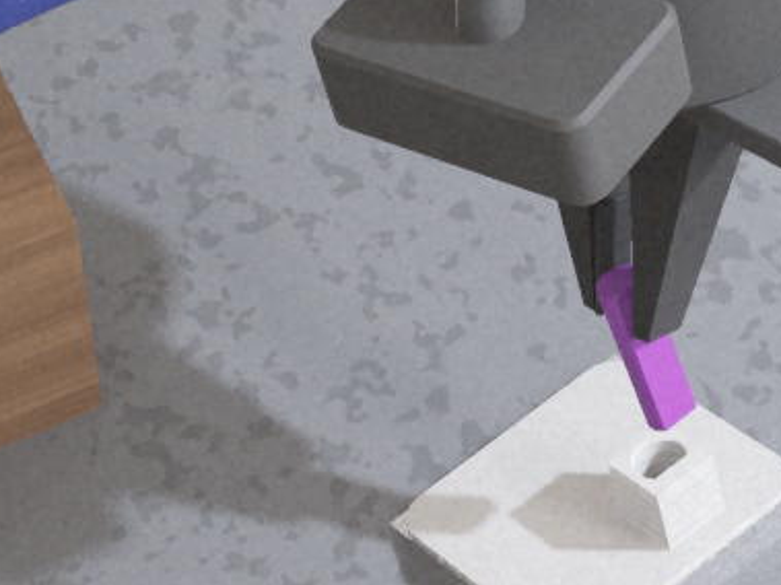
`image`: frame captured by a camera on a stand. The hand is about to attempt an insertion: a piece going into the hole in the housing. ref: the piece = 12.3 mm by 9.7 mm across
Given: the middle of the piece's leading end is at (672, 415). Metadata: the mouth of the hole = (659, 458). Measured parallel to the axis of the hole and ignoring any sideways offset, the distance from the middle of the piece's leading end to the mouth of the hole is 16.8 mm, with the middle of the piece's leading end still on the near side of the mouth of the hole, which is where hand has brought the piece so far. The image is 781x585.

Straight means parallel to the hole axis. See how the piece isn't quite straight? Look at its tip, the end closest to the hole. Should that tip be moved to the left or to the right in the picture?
Left
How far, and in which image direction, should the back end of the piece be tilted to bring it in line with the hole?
6° to the right
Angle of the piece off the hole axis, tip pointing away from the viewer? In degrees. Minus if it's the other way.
-7
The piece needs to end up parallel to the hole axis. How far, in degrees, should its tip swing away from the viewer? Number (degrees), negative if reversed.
7
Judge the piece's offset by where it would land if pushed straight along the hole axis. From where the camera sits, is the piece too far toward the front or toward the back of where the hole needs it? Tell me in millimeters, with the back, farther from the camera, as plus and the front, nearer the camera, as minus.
-4 mm
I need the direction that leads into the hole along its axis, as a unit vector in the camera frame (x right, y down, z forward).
[0.27, 0.72, 0.64]
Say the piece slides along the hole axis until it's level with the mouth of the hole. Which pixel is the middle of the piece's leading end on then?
(684, 464)
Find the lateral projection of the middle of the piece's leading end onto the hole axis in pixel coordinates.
(647, 409)
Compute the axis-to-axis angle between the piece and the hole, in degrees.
9
